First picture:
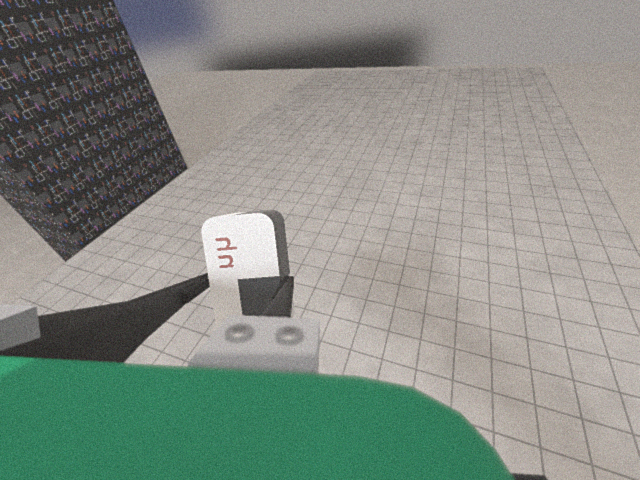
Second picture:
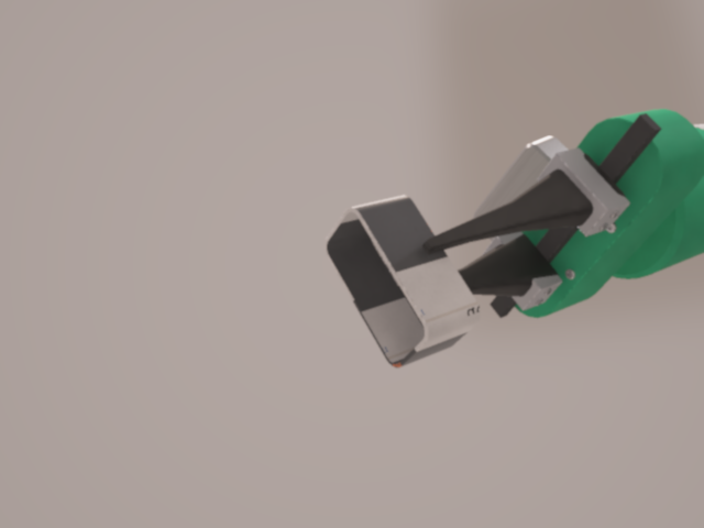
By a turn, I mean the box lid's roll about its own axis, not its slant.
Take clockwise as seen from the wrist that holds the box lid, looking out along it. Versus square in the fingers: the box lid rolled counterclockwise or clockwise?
counterclockwise
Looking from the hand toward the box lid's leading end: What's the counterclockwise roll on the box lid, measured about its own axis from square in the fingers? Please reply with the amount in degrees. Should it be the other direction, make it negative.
7
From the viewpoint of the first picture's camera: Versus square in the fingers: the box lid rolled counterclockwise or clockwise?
counterclockwise
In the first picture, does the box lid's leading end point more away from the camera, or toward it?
away
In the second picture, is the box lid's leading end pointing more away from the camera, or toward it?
toward
